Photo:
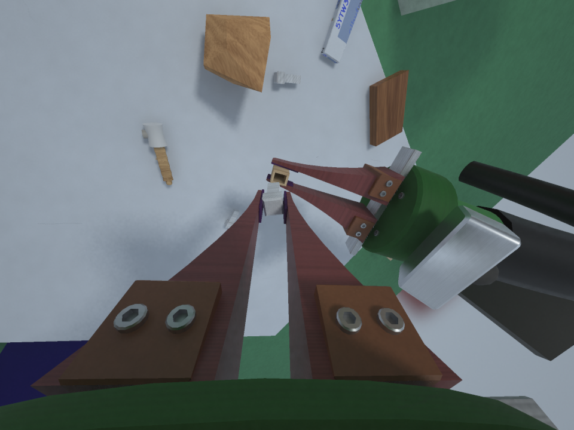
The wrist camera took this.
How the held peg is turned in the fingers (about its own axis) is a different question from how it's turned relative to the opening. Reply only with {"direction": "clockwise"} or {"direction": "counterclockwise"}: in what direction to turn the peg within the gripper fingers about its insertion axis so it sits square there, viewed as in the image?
{"direction": "clockwise"}
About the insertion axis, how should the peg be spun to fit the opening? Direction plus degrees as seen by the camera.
CW 22°
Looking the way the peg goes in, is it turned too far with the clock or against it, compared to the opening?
Against it
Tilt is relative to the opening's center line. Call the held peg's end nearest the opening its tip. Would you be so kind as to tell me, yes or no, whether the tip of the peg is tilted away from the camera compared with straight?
No
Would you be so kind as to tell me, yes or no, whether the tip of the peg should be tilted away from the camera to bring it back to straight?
Yes
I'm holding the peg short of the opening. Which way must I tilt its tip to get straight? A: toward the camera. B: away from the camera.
B
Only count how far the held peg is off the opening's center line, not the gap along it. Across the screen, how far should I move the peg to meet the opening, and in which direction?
3.7 mm to the right
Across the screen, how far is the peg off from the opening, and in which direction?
3.7 mm to the left
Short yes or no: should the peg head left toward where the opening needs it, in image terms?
No
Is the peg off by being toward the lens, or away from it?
Away from the lens, 2.0 mm.
